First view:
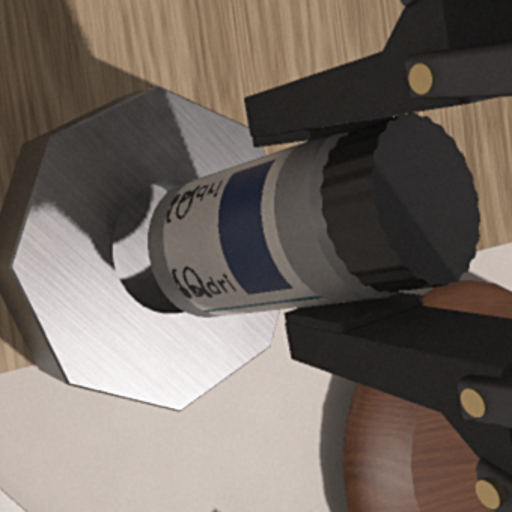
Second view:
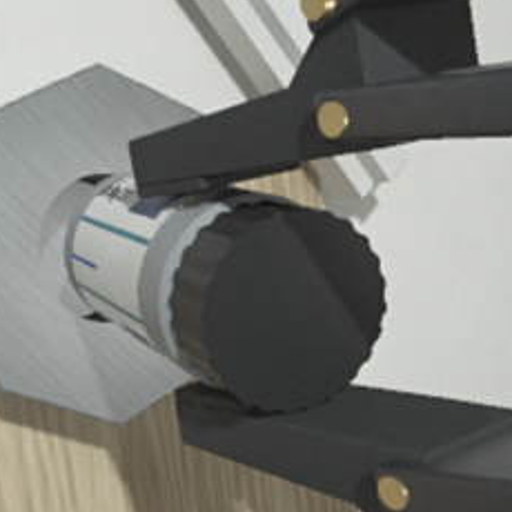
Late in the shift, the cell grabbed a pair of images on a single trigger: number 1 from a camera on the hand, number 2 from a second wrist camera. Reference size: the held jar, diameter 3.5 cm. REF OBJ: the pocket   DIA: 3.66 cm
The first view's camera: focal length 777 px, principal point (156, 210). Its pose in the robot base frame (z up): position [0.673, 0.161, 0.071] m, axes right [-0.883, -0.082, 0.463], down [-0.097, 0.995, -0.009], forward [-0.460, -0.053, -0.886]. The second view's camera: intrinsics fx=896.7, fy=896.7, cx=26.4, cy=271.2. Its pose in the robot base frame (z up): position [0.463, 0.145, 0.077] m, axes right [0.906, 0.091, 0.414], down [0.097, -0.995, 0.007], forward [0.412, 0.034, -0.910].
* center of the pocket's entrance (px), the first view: (173, 247)
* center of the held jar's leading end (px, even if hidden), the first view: (198, 250)
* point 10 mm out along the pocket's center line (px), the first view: (192, 248)
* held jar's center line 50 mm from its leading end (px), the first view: (349, 215)
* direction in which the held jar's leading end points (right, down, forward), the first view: [-0.59, 0.18, 0.79]
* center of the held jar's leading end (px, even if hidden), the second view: (133, 245)
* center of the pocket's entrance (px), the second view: (106, 247)
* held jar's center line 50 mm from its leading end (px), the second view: (238, 288)
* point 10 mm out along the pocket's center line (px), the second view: (127, 247)
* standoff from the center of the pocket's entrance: 12.9 mm
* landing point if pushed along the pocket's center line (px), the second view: (105, 246)
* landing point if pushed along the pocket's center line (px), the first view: (174, 248)

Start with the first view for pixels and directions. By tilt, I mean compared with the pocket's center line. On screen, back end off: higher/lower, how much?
Higher, 11°

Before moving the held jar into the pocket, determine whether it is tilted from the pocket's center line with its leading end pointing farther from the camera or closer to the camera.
closer

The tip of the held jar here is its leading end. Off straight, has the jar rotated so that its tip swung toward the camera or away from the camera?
Toward the camera

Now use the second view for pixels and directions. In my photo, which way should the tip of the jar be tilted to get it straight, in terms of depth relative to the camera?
Toward the camera
